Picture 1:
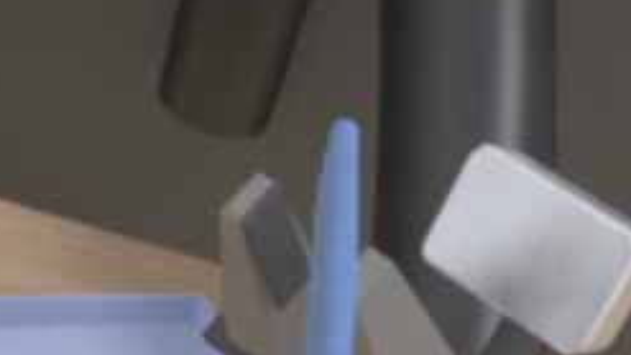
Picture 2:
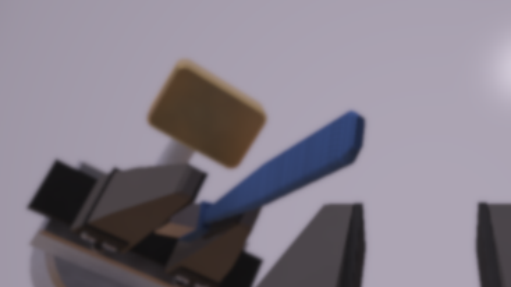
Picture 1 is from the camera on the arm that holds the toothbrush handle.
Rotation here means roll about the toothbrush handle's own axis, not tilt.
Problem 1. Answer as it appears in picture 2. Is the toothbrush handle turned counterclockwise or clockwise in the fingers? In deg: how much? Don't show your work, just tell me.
15° counterclockwise
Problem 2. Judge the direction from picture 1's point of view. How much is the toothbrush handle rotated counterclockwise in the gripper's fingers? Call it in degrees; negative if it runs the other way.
-15
